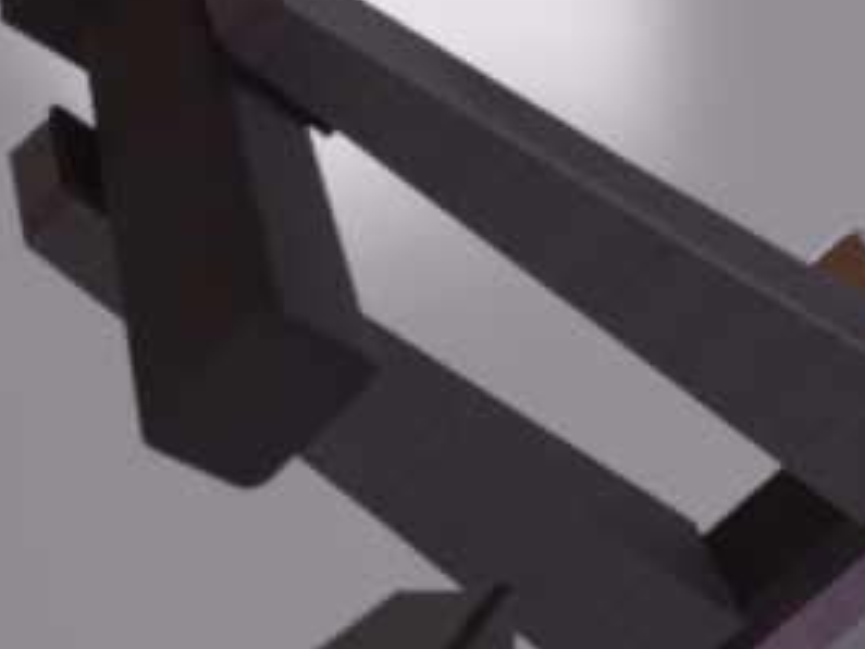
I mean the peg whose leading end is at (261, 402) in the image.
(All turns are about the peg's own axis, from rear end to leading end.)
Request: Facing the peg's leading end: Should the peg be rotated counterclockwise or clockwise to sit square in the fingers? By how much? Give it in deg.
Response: 4 degrees clockwise
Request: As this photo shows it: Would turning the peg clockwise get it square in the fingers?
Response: Yes
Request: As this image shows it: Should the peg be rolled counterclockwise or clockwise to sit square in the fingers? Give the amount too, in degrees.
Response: 4 degrees clockwise
